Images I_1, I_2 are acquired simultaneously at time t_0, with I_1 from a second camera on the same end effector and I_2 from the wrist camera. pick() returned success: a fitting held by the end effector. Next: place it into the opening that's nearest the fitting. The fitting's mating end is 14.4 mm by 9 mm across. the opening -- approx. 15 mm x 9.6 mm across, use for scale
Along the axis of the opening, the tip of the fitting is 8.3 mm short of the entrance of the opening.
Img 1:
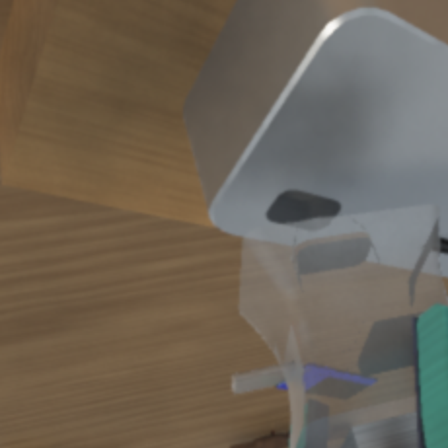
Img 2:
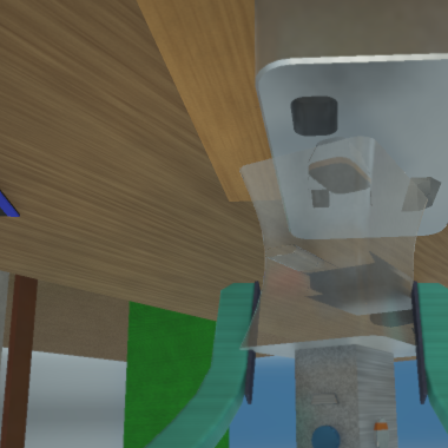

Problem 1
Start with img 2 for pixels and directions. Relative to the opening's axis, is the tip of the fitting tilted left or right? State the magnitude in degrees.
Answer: 0 degrees

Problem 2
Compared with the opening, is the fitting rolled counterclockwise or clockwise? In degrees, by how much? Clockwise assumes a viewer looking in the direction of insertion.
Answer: 26 degrees counterclockwise

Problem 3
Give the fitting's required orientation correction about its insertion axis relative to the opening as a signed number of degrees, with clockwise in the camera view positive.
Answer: 26°

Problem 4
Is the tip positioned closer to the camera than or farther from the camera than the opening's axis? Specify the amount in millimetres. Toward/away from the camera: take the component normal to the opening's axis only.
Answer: 1.5 mm closer

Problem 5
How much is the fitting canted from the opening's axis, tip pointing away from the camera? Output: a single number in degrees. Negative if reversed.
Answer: -2

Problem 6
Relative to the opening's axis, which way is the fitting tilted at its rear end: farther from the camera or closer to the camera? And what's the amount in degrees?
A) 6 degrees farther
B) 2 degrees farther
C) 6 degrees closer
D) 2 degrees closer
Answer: B

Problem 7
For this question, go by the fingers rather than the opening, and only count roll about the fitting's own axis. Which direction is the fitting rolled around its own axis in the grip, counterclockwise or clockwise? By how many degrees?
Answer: 26 degrees counterclockwise

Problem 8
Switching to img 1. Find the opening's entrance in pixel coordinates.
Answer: [304, 211]

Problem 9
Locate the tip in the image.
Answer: [322, 227]

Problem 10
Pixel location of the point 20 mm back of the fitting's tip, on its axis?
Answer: [356, 318]

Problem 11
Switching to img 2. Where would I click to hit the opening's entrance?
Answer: [315, 117]

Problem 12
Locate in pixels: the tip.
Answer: [339, 149]

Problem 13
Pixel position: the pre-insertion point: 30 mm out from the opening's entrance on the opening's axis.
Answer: [319, 254]

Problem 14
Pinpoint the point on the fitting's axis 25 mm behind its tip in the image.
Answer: [343, 268]

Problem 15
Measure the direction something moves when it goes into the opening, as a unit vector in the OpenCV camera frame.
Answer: [-0.04, -0.98, 0.21]

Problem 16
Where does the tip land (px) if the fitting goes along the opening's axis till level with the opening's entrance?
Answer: [337, 112]

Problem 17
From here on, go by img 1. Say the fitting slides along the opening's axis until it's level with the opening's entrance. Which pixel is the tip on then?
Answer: [311, 193]
